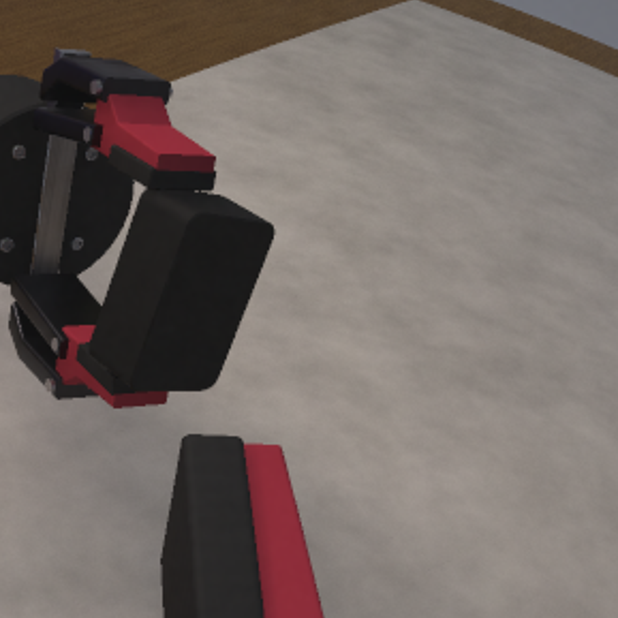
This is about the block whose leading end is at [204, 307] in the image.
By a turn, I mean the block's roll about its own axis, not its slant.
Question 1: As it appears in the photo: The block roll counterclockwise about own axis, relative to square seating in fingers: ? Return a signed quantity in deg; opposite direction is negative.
-9
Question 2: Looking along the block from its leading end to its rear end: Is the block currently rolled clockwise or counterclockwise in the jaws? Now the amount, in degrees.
9 deg clockwise
